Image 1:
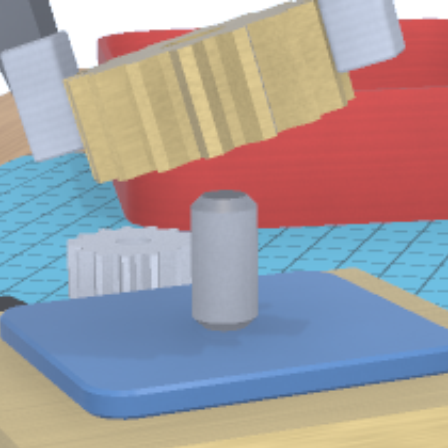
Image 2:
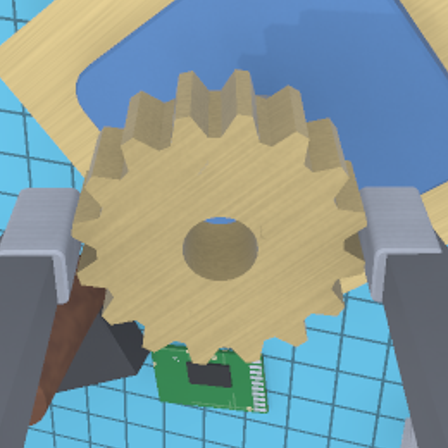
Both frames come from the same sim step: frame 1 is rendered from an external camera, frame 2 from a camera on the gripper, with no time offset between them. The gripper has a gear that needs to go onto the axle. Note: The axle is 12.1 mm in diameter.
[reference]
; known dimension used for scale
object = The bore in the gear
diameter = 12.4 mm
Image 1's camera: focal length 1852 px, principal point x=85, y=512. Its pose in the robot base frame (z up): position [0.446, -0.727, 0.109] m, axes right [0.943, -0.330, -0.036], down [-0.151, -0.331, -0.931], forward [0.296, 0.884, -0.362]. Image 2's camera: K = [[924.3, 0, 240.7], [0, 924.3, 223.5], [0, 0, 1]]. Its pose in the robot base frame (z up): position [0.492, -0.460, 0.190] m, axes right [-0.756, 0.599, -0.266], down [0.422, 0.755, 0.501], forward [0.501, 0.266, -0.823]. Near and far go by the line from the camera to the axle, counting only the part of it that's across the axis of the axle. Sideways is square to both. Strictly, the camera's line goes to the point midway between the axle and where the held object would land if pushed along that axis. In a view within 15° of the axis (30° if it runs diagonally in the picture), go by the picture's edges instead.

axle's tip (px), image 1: x=223, y=194
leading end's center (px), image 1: x=223, y=138
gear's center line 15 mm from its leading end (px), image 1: x=198, y=56
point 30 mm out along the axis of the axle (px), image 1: x=222, y=23
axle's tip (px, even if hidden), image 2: x=235, y=169
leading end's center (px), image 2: x=220, y=194
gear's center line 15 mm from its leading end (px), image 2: x=220, y=238
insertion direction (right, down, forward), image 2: [0.27, -0.50, 0.82]
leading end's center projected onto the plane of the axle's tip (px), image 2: x=235, y=169
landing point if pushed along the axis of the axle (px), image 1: x=223, y=194
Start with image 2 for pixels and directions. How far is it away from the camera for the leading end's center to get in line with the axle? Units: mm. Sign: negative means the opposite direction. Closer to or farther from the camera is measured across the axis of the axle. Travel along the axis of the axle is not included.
0.0
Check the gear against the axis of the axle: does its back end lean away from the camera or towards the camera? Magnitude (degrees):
towards, 8.3°
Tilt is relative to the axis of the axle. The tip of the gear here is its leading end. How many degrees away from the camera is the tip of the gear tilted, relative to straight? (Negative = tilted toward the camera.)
8.3°
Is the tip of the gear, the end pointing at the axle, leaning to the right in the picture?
No
